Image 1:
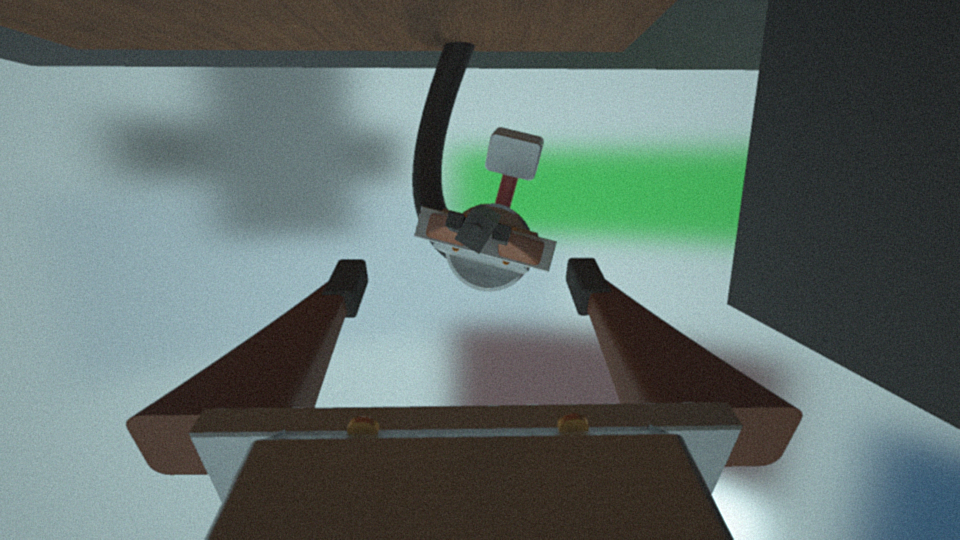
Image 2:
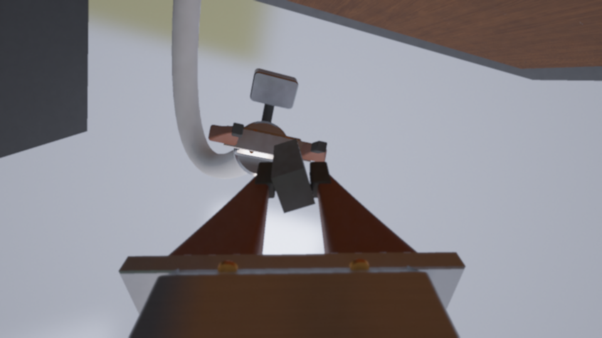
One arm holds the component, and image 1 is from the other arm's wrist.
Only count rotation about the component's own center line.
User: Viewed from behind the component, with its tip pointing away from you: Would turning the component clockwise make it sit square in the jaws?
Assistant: Yes
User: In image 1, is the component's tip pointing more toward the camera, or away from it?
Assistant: Toward
